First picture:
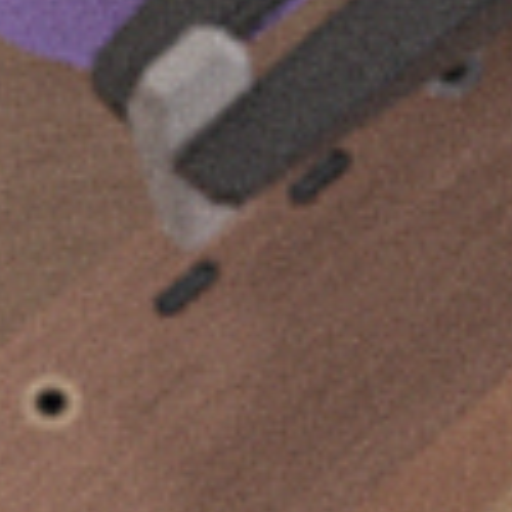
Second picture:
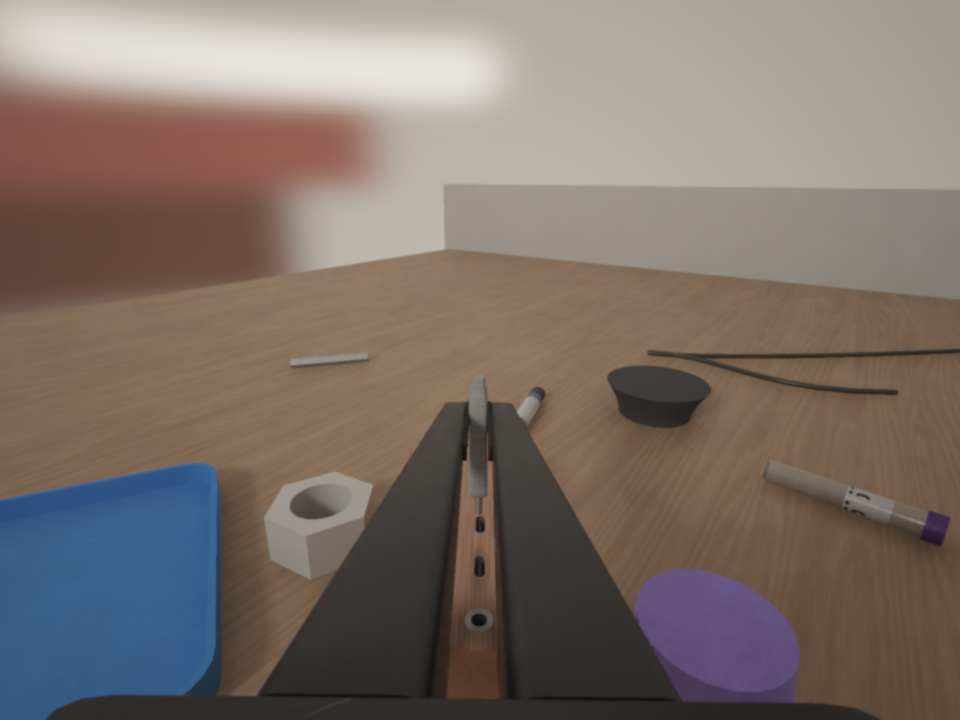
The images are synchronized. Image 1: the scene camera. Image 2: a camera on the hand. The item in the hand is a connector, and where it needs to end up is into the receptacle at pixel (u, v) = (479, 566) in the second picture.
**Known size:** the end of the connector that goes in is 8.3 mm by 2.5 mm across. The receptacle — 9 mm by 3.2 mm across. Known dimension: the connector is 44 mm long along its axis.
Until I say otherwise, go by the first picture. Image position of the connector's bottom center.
(222, 223)
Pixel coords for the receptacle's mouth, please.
(319, 176)
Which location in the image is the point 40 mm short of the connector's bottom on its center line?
(185, 78)
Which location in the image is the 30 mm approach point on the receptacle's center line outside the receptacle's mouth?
(328, 40)
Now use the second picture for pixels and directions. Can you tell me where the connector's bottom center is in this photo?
(478, 509)
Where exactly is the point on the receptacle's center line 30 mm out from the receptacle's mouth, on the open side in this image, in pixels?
(480, 480)
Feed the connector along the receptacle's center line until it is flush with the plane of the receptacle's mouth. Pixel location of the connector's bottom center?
(478, 533)
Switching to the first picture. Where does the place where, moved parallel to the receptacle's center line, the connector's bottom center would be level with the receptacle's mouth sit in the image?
(221, 263)
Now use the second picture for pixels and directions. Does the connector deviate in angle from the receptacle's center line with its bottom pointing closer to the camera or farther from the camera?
Closer
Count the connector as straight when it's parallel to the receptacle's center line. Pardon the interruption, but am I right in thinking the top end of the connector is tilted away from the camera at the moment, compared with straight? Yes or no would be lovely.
Yes
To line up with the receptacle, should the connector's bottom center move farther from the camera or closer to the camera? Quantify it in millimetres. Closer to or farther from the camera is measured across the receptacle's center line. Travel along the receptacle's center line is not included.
Closer, 15.4 mm
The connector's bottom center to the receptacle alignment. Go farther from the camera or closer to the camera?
Closer
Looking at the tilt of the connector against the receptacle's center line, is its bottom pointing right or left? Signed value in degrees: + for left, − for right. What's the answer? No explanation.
0
